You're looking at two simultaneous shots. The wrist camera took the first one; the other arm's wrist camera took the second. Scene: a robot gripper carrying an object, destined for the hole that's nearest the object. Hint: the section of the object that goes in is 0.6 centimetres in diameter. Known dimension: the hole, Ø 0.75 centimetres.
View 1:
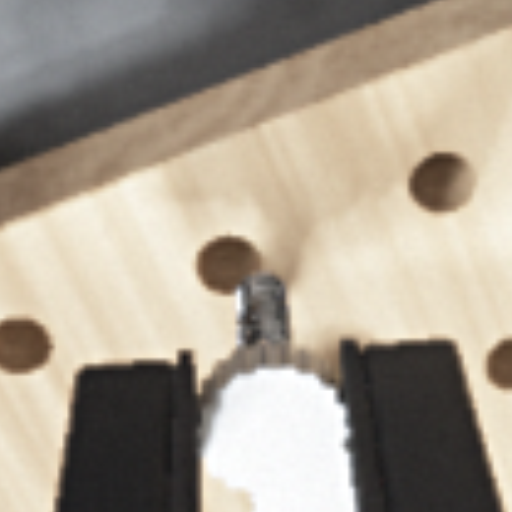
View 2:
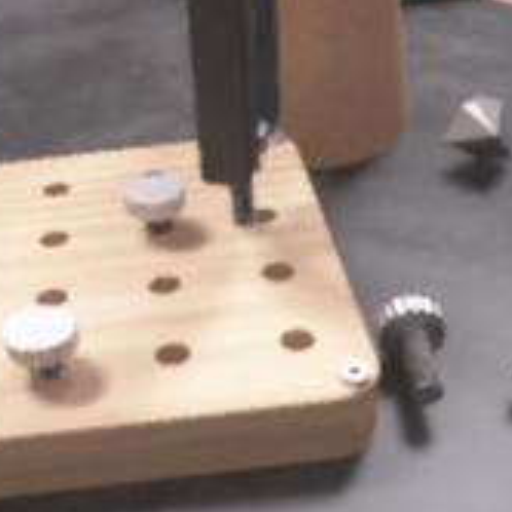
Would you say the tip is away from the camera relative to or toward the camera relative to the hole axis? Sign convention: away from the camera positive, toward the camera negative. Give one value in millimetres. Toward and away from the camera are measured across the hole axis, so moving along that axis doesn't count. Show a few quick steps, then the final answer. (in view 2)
View 2: tip at [243, 220], hole at [262, 215]
View 1: tip at [261, 294], hole at [228, 265]
Let g be the gap along the axis, d the offset away from view 2's camera, and s the offset to the right in view 2
s ≈ -4.4 mm
In view 2 it looks -1.0 mm out along the axis: 0.86 g + 0.5 d + 0.01 s = -1.0
In view 1 it looks 3.5 mm across the axis (right is positive): -0.96 d - 0.26 s = 3.5
Solving: g = 0.3 mm, d = -2.5 mm
=> -2.5

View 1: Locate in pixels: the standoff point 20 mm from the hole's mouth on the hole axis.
[230, 373]

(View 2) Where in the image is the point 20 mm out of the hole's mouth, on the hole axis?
[259, 137]

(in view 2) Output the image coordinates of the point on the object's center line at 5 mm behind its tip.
[241, 202]

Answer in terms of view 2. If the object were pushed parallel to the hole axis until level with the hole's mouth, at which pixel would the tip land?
[243, 221]

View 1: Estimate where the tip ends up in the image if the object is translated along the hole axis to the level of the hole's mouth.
[261, 293]

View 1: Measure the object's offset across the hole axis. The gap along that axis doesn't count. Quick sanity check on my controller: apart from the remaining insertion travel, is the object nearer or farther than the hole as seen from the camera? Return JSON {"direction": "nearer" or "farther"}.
{"direction": "farther"}

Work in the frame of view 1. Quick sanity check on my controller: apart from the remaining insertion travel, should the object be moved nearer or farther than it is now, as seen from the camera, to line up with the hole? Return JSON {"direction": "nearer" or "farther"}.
{"direction": "nearer"}

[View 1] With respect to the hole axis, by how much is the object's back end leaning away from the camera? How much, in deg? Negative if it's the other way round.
2
